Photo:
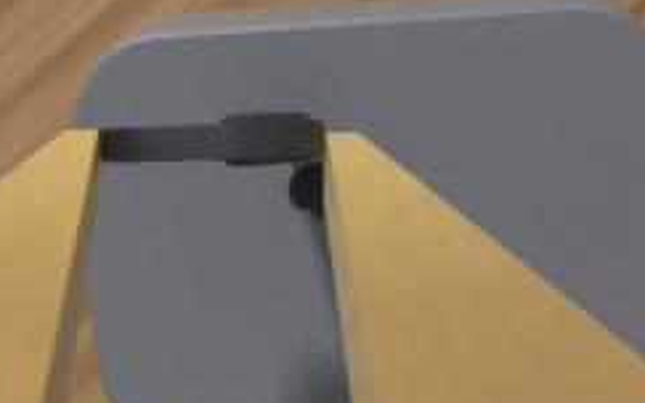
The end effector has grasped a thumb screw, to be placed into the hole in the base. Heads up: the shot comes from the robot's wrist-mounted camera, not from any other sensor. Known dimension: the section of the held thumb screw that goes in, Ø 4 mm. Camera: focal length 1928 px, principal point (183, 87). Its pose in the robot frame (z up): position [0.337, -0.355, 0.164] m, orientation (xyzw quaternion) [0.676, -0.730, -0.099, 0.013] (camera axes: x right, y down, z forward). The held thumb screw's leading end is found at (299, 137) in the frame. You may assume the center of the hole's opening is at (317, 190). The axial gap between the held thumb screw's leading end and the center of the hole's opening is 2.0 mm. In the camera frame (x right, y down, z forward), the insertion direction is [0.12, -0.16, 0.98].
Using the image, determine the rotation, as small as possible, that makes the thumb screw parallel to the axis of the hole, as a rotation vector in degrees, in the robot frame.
[15, -11, 0]
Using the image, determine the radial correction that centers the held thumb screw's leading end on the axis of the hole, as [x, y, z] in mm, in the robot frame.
[-4.8, -0.9, 0.0]
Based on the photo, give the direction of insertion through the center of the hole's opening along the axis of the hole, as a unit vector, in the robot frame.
[0.00, 0.00, -1.00]
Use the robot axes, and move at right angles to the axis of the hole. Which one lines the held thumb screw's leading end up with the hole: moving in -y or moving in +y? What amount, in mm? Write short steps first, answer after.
Move right ≈ 1.4 mm, along [-0.09, -1.00, 0.00]
Move down in the image ≈ 4.7 mm, along [-1.00, 0.09, 0.00]
y: 1.4 × -1.0 + 4.7 × 0.09 = -1.0 mm
Answer: -y, 1.0 mm
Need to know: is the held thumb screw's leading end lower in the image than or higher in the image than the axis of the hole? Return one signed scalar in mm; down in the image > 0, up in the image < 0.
-4.7
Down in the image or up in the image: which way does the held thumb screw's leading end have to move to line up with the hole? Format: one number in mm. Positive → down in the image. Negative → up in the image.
4.7
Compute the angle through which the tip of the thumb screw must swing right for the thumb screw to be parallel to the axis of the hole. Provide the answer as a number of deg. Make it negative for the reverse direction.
-16
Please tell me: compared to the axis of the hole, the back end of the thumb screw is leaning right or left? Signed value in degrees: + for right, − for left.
-16
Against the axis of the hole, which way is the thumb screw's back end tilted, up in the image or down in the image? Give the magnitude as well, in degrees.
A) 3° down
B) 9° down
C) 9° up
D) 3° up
C
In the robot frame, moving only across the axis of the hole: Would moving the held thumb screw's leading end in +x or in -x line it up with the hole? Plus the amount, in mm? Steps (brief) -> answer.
Move right ≈ 1.4 mm, along [-0.09, -1.00, 0.00]
Move down in the image ≈ 4.7 mm, along [-1.00, 0.09, 0.00]
x: 1.4 × -0.09 + 4.7 × -1.0 = -4.8 mm
Answer: -x, 4.8 mm
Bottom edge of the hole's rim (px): (316, 218)
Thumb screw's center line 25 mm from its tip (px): (180, 143)
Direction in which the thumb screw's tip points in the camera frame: [0.38, 0.01, 0.93]
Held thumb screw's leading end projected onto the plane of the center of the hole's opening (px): (300, 132)
